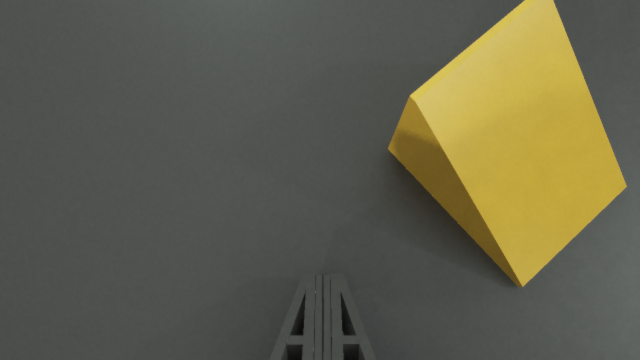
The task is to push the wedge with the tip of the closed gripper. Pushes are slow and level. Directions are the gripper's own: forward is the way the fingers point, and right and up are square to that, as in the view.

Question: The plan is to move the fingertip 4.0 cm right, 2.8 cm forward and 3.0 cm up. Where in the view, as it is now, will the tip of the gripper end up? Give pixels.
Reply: [453, 152]

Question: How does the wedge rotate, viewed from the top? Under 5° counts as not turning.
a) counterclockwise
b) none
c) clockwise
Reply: c

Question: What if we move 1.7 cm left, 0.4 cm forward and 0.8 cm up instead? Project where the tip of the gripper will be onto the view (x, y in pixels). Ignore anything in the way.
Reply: [265, 261]

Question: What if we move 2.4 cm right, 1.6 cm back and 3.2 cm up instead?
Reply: [428, 230]

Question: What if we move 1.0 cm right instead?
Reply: [359, 289]

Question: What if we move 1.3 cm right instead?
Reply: [368, 289]
